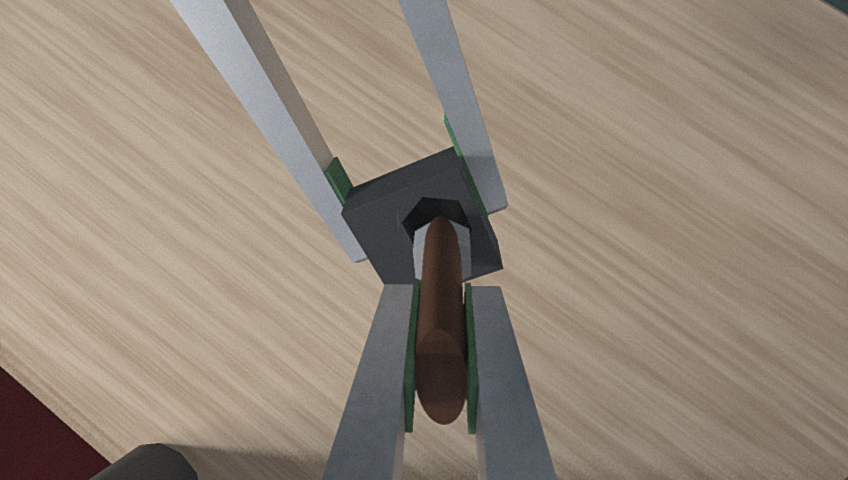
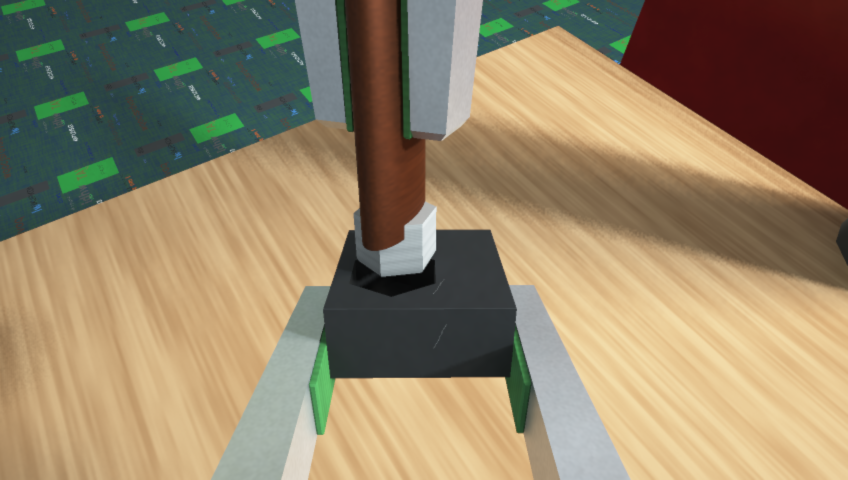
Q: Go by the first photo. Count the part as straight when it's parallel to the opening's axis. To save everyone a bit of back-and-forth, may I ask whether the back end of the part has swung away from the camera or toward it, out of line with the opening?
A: Toward

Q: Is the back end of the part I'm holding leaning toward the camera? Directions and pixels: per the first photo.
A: Yes.

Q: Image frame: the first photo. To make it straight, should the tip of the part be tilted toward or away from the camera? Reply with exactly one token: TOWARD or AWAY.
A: TOWARD

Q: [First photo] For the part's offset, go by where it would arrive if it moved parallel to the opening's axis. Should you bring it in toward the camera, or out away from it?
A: In toward the camera

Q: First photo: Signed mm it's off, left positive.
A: -1.6 mm

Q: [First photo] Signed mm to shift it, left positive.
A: 1.6 mm

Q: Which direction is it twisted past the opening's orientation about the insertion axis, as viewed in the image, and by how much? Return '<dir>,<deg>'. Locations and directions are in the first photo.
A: clockwise,20

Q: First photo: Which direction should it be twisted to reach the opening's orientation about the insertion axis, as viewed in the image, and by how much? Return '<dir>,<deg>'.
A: counterclockwise,20
